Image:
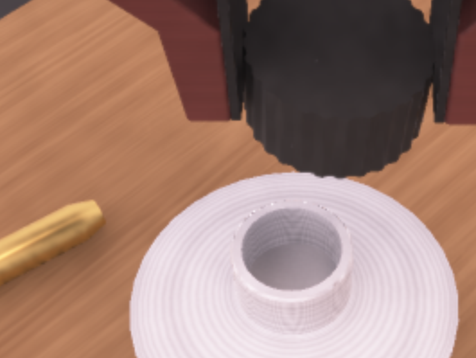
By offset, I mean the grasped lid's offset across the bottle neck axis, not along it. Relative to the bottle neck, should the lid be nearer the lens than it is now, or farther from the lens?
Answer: Nearer
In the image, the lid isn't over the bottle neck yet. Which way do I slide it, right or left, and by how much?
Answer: Left, 8 mm
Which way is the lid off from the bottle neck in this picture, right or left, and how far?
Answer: Right, 8 mm
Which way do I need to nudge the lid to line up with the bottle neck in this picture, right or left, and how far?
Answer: Left, 8 mm
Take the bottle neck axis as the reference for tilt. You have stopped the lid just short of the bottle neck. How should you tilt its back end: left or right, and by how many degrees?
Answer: Left, 4°
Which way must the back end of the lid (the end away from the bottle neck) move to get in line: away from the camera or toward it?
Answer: Away from the camera
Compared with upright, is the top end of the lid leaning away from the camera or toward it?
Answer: toward
